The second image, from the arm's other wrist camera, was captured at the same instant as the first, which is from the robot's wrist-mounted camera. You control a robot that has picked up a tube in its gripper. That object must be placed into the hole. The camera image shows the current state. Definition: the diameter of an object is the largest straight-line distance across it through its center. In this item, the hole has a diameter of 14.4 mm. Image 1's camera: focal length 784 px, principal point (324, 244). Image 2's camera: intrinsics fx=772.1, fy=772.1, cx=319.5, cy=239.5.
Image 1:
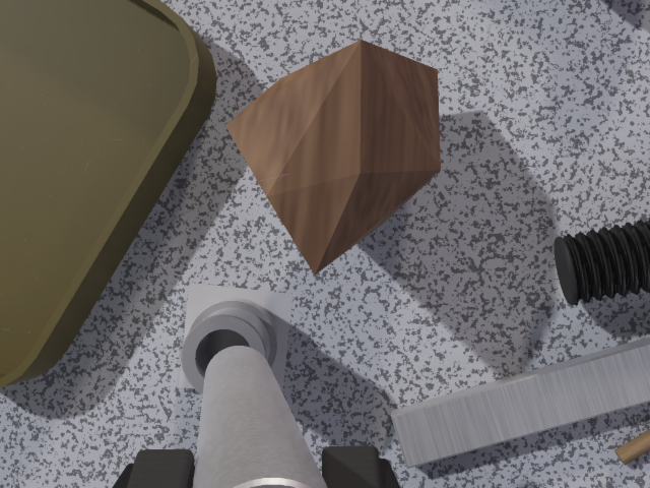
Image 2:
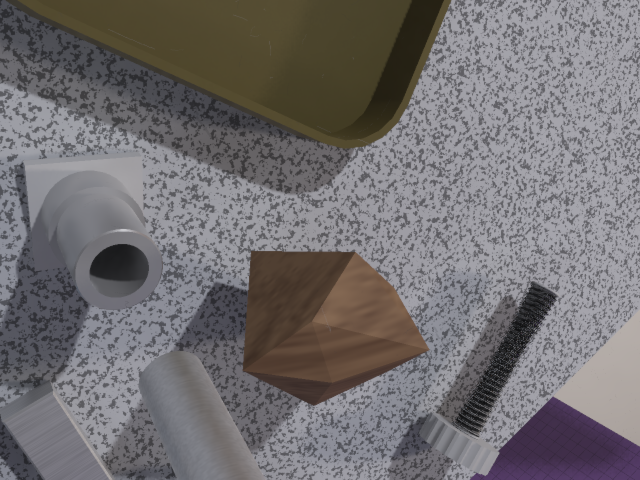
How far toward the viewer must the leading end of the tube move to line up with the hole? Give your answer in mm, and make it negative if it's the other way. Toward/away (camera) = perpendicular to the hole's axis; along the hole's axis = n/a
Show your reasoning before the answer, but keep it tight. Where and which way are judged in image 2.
Tip at (171, 378), hole at (119, 271)
Gap along the axis ≈ 39.6 mm
Pushed straight in, it lands at (127, 293)
Its miss has a component of 23.7 px away from the viewer
Scale that way ≈ 3.58 px/mm
Offset = 23.7 / 3.58 = 6.6 mm
Answer: +6.6

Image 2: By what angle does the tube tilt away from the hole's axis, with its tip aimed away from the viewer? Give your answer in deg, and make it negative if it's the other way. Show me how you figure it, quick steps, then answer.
Tip at (171, 378)
20 mm back along its center line: (203, 443)
If it were straight, that would be at (201, 435)
The difference has a component of 8.0 px away from the viewer
At about 4.09 px/mm, that's 8.0 / 4.09 = 2.0 mm
Its rear end leans asin(2.0 / 20) = 6° that way, so its tip points toward the viewer
Answer: -6
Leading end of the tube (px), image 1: (238, 379)
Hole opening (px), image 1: (223, 357)
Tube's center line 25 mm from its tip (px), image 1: (242, 401)
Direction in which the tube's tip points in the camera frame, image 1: [-0.14, 0.02, 0.99]
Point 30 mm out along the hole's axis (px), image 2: (151, 329)
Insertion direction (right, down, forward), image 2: [-0.44, -0.38, 0.81]
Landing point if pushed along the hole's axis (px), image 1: (250, 354)

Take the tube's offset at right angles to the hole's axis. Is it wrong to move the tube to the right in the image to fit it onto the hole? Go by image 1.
Yes
